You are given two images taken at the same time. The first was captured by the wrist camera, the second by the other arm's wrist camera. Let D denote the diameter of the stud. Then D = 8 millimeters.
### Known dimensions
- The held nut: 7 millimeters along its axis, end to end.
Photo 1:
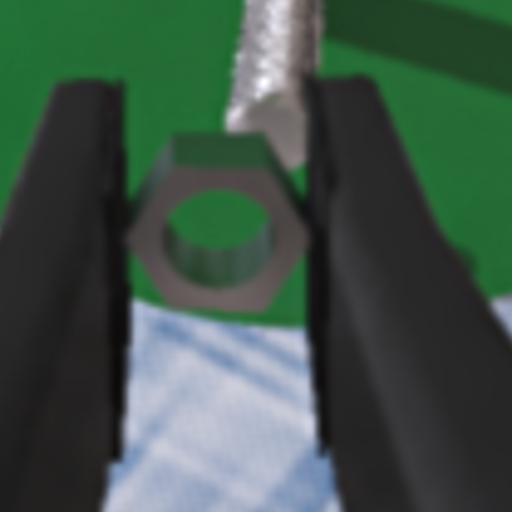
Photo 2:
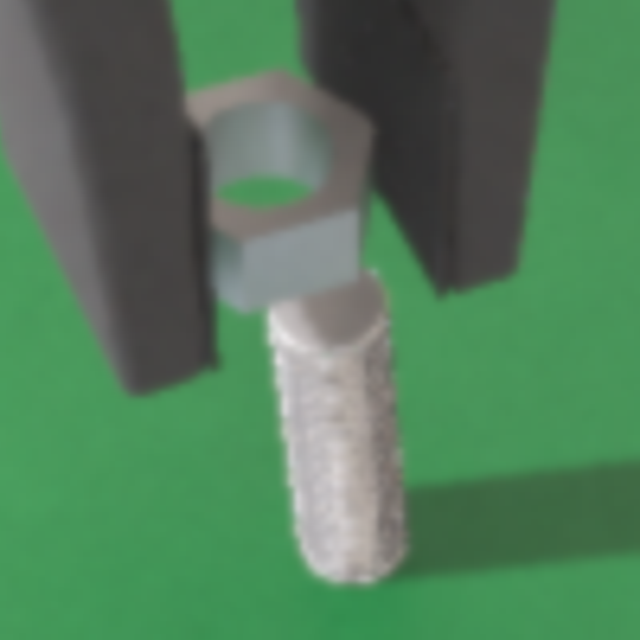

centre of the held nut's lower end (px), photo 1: [217, 201]
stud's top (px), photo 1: [268, 138]
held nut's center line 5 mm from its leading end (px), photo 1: [218, 229]
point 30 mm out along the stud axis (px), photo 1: [244, 343]
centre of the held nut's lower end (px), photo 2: [264, 227]
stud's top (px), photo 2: [328, 304]
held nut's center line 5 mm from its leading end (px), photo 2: [263, 173]
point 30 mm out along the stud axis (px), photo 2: [297, 16]
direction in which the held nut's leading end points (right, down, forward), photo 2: [-0.04, 0.65, 0.76]
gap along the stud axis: 10.7 mm
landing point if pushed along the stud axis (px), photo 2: [277, 323]
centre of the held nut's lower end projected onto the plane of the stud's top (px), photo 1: [228, 136]
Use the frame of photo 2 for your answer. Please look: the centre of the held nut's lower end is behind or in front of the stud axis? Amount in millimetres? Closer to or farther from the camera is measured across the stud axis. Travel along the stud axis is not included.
1.0 mm in front
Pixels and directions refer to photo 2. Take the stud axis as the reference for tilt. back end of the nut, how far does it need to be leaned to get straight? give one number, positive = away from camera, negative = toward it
-6°
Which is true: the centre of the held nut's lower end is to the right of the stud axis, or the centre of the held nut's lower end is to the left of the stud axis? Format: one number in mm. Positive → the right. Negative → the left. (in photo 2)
-3.4
